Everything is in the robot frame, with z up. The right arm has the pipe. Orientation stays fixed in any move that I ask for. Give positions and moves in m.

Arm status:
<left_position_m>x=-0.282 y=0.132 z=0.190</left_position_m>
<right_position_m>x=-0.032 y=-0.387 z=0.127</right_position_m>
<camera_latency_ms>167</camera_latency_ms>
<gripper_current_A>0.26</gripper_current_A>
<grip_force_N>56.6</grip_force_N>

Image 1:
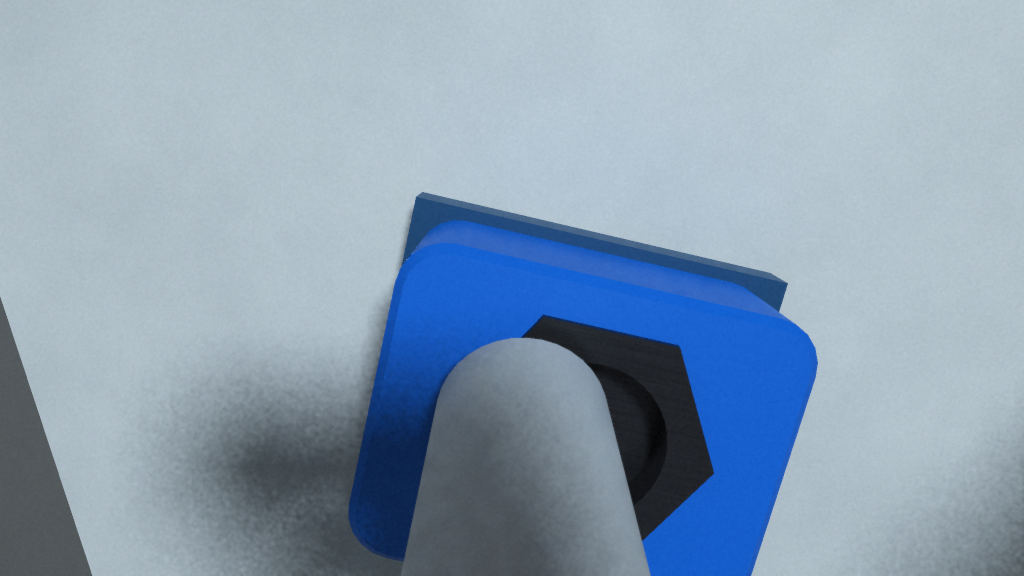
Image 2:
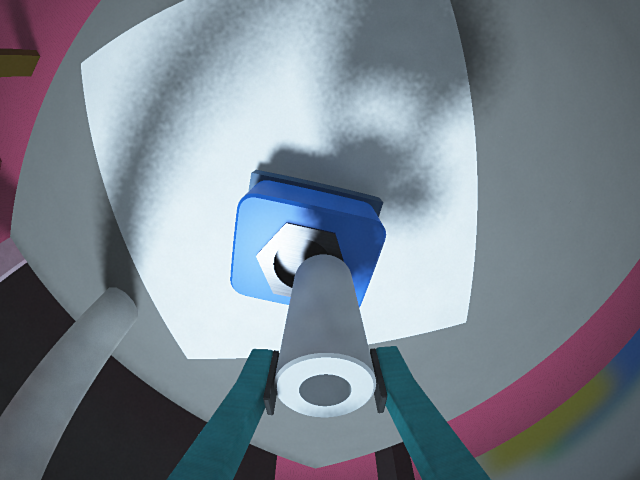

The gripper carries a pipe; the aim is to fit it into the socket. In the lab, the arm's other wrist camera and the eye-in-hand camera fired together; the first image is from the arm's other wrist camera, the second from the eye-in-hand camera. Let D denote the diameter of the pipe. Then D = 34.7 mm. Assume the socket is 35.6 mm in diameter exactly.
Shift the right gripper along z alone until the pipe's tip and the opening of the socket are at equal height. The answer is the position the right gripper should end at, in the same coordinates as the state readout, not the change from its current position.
x=-0.032 y=-0.387 z=0.122
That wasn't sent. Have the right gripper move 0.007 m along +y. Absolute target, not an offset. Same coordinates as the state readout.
x=-0.032 y=-0.380 z=0.127
